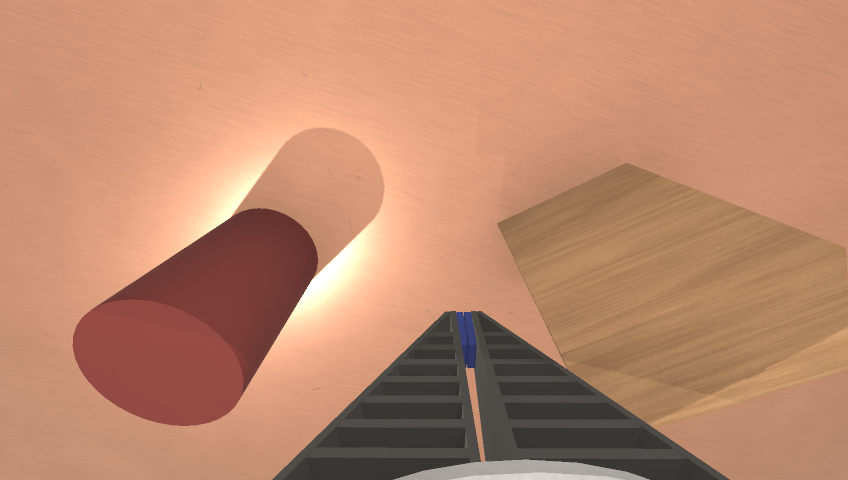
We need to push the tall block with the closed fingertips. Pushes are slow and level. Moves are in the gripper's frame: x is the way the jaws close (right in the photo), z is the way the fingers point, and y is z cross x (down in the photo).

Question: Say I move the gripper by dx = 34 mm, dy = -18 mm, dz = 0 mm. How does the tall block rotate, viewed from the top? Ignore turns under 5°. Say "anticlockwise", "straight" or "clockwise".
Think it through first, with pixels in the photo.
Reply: The push goes from (462, 323) to (582, 271).
In the photo, it goes mostly right.
The center of mass is at (617, 272). Projected to the push's height, it's at (637, 292).
The push's line passes above the center of mass.
Pushing right, above the center of mass, turns it clockwise.
Answer: clockwise
